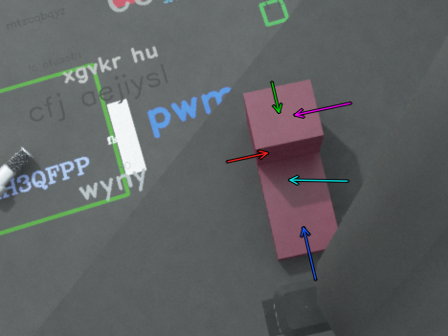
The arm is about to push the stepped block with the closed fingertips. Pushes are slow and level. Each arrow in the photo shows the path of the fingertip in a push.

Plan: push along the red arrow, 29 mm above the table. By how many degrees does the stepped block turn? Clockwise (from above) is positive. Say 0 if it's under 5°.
0
